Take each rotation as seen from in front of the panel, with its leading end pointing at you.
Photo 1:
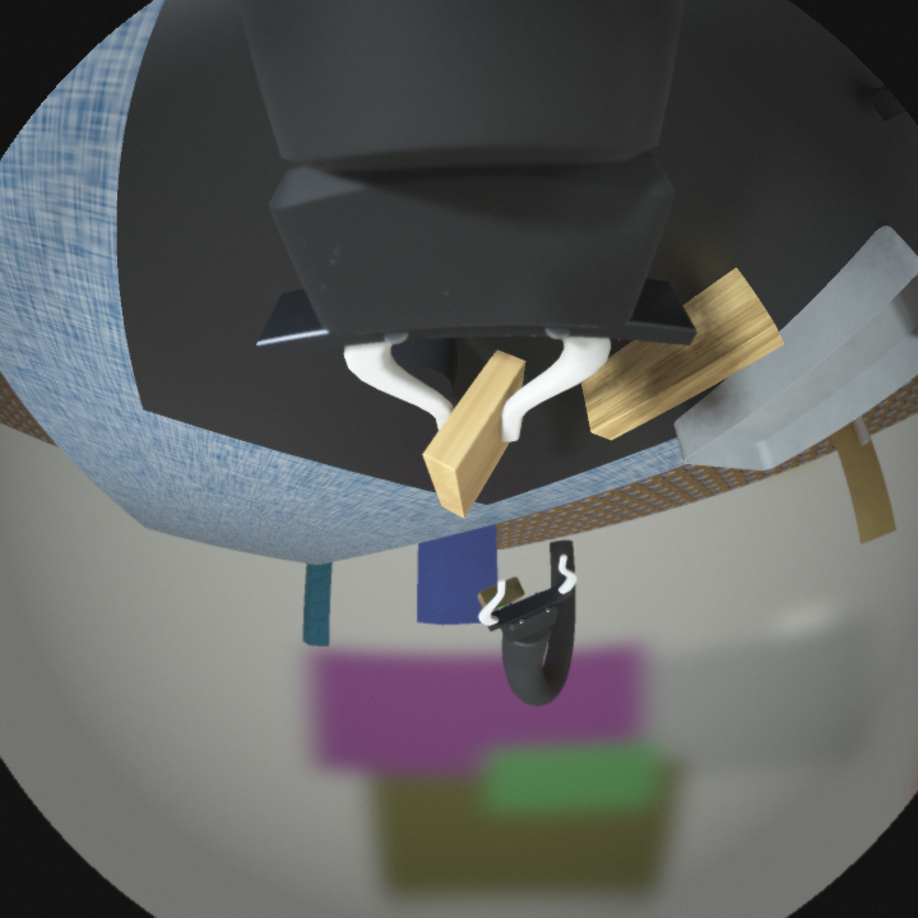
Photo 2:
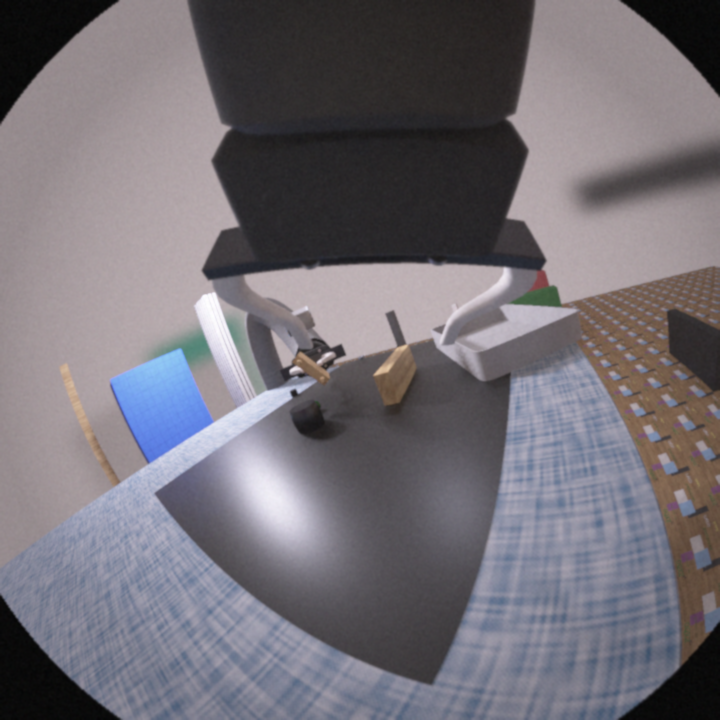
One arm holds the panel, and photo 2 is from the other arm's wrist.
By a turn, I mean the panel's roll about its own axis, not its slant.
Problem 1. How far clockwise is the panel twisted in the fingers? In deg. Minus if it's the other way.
-30
